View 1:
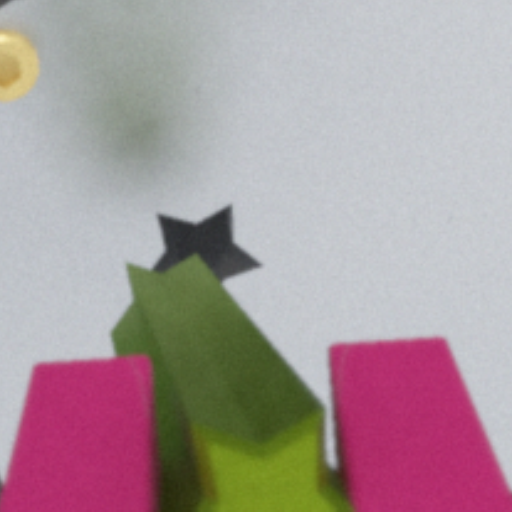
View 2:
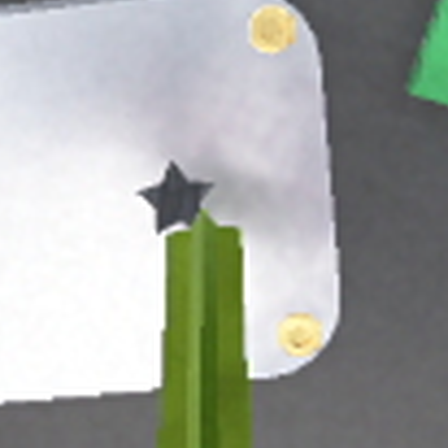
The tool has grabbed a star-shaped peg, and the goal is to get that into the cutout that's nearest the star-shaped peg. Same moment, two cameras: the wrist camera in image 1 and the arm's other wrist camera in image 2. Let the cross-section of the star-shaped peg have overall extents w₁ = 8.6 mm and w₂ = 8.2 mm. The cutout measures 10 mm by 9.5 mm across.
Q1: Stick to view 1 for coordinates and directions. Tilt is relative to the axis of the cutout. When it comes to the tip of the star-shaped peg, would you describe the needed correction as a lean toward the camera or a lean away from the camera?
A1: Toward
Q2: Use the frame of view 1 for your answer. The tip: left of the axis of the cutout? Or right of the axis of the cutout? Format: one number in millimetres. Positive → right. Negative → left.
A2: -3.4
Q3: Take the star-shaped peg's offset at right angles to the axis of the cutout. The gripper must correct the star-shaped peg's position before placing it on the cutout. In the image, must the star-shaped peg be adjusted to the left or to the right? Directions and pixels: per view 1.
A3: To the right
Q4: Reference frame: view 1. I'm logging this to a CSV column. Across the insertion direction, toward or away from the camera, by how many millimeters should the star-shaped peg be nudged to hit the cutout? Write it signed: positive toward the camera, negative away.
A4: -2.6
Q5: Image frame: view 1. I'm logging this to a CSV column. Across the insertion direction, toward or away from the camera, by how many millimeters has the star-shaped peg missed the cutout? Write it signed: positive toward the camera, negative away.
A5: 2.6
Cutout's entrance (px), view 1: (200, 255)
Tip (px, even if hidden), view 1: (165, 306)
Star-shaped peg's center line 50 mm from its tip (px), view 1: (214, 403)
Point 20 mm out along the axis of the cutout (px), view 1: (226, 382)
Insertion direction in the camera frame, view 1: [-0.03, -0.24, 0.97]
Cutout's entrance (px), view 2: (176, 200)
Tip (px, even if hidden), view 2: (204, 238)
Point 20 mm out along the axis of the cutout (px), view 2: (169, 235)
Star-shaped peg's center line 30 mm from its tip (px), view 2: (204, 414)
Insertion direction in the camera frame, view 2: [0.10, -0.26, 0.96]
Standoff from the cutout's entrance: 12.3 mm
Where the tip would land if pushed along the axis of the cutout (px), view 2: (206, 216)
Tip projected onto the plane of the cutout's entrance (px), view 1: (153, 233)
